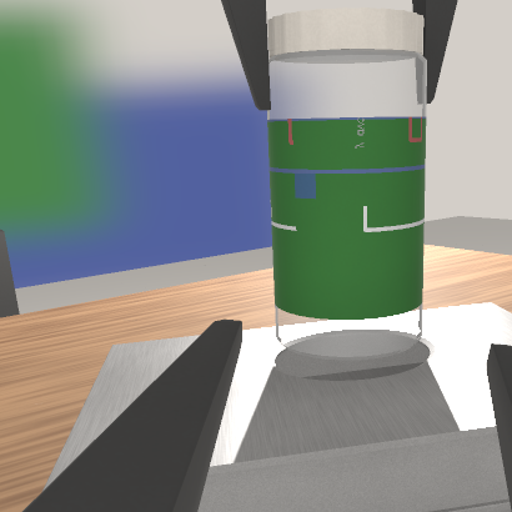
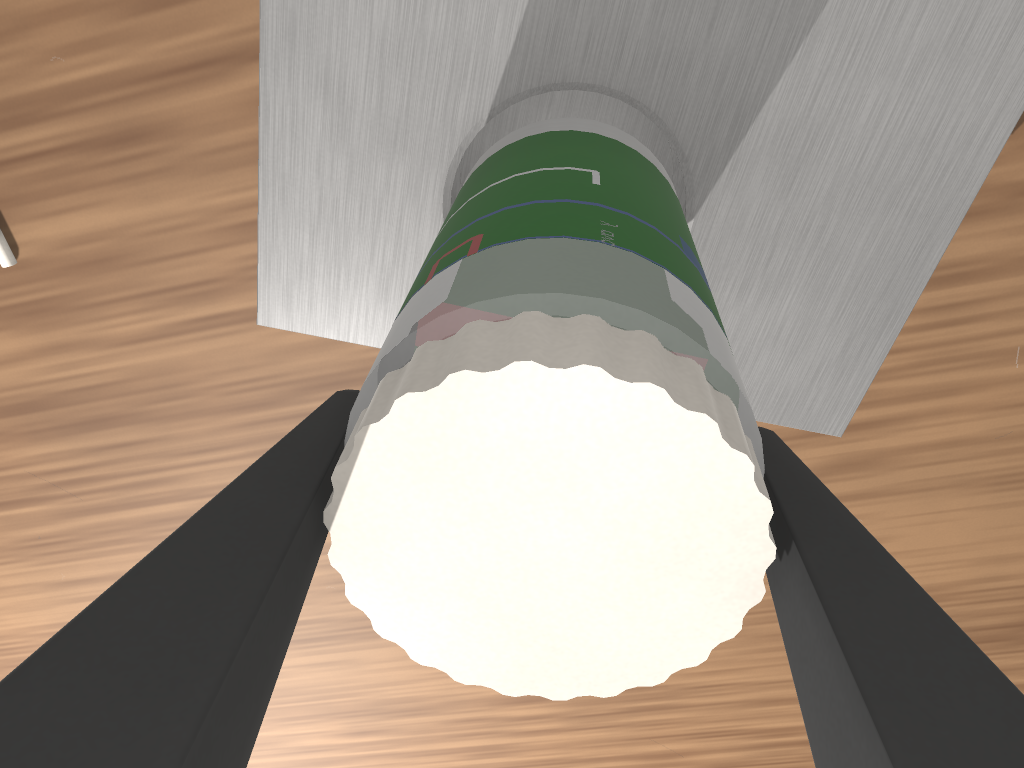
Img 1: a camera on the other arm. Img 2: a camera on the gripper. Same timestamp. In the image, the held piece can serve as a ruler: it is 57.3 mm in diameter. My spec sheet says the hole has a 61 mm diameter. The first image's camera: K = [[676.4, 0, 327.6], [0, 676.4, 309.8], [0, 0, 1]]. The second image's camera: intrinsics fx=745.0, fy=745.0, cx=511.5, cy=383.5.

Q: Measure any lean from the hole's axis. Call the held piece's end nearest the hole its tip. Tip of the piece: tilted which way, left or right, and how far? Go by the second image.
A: 2.1° to the right
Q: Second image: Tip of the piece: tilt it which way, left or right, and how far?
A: 2.1° to the left
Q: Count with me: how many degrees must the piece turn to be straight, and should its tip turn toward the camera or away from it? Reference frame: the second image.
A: 2.4 degrees, toward the camera.
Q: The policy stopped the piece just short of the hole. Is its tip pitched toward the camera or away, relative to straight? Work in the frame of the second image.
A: Its tip is pitched away from the camera.
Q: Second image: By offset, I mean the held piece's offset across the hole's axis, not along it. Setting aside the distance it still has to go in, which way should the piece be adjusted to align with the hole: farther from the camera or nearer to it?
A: Nearer
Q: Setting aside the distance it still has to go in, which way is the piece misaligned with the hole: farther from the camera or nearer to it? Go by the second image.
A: Farther
